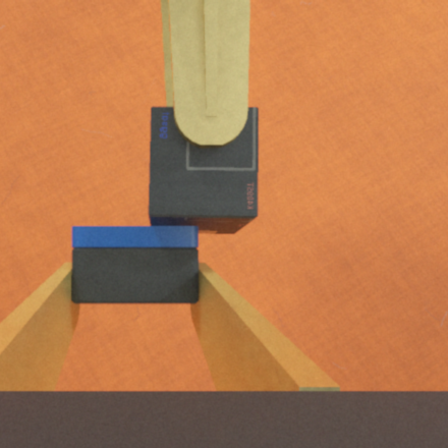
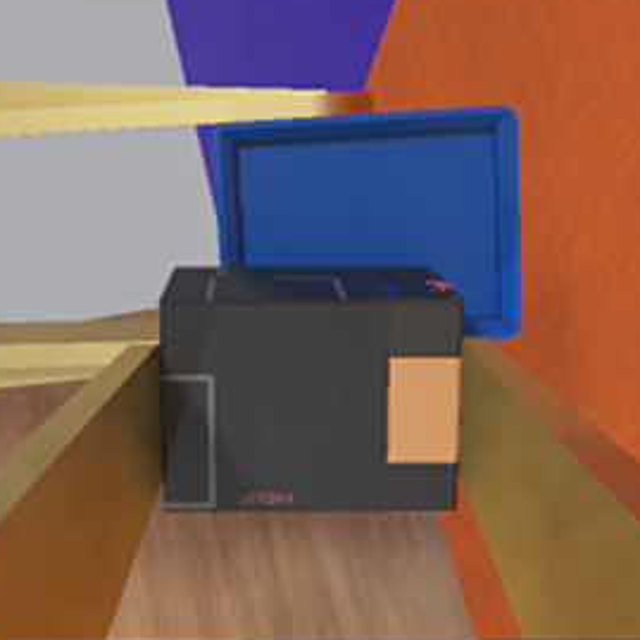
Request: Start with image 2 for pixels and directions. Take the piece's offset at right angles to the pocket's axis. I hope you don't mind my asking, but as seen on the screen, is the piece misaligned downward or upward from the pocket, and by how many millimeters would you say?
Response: Downward, 21.6 mm

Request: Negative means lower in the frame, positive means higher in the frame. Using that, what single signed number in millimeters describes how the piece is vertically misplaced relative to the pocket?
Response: -21.6 mm

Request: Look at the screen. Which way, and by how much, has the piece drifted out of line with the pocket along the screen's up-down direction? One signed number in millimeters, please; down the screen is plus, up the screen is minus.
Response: +21.6 mm

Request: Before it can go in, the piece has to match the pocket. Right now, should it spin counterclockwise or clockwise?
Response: counterclockwise

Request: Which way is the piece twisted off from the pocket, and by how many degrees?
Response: Clockwise, 3°

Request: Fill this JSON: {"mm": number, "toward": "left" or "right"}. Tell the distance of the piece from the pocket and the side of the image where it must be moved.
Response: {"mm": 11.2, "toward": "right"}

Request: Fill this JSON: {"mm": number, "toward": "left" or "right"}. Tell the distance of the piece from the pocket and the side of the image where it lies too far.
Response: {"mm": 11.2, "toward": "left"}

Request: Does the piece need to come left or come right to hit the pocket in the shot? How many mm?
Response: Right, 11.2 mm

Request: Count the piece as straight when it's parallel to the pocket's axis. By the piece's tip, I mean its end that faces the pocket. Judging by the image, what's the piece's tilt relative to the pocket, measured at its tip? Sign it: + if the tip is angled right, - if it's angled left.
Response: -2°

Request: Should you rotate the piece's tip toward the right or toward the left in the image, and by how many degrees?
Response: Toward the right, 2°
